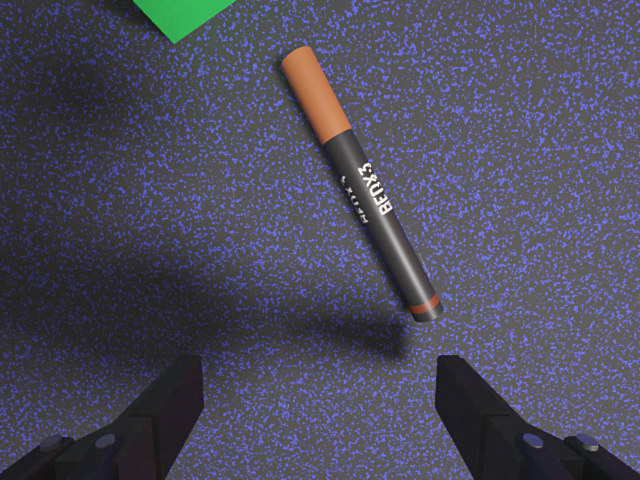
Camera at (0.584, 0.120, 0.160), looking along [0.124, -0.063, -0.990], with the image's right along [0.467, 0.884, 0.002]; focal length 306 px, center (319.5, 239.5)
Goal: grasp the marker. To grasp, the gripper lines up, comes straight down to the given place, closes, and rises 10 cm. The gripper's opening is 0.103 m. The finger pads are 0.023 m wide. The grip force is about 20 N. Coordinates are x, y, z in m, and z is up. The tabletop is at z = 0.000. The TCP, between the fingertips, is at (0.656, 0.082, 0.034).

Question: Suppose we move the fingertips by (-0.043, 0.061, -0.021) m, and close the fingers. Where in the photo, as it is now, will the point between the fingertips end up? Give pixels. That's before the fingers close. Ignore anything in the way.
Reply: (389, 229)

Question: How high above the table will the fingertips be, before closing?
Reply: 0.013 m

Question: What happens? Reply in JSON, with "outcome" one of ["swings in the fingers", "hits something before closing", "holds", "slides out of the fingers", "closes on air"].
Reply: {"outcome": "slides out of the fingers"}

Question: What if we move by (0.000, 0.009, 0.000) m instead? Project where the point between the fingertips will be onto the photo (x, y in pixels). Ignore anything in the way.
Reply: (337, 373)
